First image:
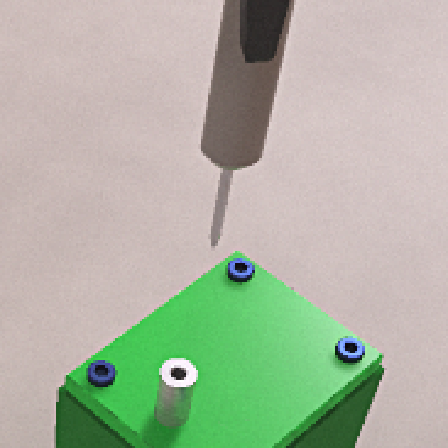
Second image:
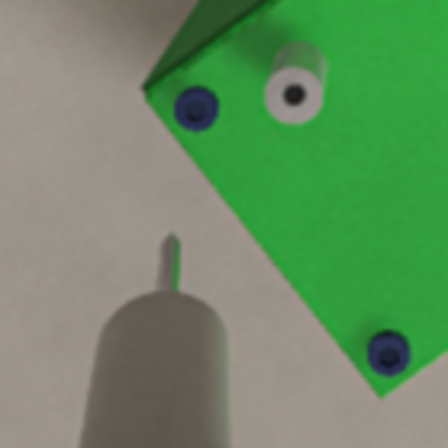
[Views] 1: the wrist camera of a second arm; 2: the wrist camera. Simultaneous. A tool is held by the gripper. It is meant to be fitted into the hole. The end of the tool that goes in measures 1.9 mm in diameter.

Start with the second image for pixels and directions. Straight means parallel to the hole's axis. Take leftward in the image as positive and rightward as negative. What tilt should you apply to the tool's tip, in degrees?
-8°
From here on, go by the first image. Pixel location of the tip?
(212, 249)
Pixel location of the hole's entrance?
(178, 372)
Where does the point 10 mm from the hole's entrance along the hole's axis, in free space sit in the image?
(184, 341)
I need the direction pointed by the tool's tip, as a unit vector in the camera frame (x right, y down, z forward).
[-0.05, 0.70, 0.72]
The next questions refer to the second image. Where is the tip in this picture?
(171, 233)
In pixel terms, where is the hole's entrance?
(293, 95)
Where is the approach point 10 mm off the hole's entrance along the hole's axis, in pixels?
(288, 120)
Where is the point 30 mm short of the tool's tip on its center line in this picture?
(157, 429)
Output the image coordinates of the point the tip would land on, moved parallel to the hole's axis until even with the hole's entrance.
(230, 91)
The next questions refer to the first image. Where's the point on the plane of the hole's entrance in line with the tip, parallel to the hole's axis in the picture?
(182, 405)
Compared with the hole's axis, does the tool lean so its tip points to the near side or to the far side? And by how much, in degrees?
near side, 8°
